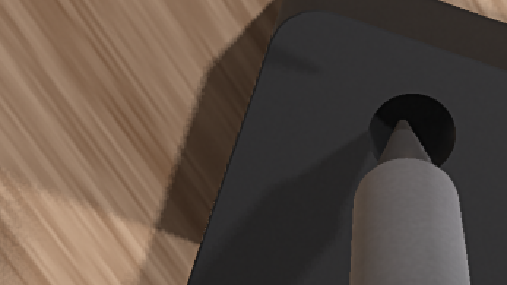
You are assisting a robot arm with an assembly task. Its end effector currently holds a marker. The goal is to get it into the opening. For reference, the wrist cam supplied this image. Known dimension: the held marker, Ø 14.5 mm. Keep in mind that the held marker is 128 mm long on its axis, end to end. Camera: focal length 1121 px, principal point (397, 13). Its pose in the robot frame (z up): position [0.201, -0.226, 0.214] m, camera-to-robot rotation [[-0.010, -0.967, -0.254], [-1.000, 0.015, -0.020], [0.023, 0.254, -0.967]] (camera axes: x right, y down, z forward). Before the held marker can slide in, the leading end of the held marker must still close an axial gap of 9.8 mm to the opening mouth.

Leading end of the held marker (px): (402, 123)
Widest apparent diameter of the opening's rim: 88 px
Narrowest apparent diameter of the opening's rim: 82 px
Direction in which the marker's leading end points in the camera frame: [-0.01, -0.33, 0.95]
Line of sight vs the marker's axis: 24.7°
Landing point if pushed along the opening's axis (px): (400, 103)
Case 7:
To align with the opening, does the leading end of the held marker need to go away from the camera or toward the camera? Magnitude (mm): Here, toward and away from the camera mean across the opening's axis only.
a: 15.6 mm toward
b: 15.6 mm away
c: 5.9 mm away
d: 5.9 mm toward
c
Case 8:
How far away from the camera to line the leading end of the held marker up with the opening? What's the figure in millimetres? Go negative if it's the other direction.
5.9
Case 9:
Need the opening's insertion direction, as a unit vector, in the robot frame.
[0.00, 0.00, -1.00]
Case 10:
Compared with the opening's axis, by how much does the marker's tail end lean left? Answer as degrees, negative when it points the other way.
0.8
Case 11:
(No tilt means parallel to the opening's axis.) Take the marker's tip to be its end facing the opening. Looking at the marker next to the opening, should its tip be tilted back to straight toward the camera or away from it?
Its tip should be tilted back away from the camera.
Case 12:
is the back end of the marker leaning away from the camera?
yes
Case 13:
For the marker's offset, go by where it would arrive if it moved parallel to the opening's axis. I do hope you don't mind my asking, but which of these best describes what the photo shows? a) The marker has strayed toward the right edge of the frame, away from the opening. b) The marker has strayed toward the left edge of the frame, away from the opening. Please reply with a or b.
b
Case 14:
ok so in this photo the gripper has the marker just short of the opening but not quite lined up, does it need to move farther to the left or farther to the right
farther to the right
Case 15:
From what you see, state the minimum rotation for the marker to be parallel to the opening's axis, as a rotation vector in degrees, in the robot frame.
[1, 4, 0]
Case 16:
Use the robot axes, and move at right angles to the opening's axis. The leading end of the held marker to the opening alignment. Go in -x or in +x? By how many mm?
-x, 5.8 mm
